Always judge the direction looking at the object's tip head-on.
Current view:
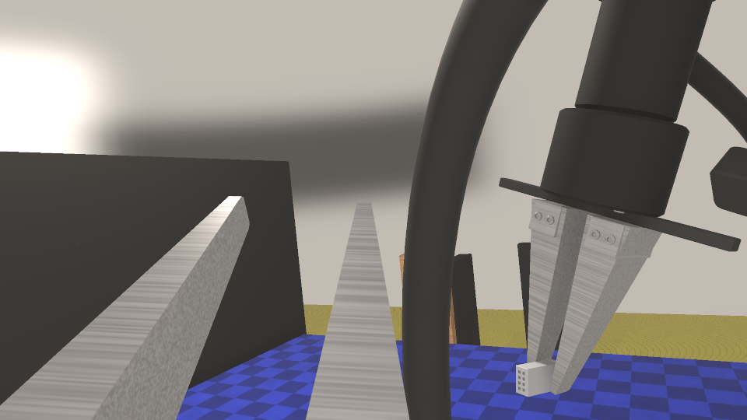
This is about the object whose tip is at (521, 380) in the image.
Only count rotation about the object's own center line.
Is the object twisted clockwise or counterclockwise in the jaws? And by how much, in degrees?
17 degrees counterclockwise
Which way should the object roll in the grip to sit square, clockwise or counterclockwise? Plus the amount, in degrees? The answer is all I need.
17 degrees clockwise
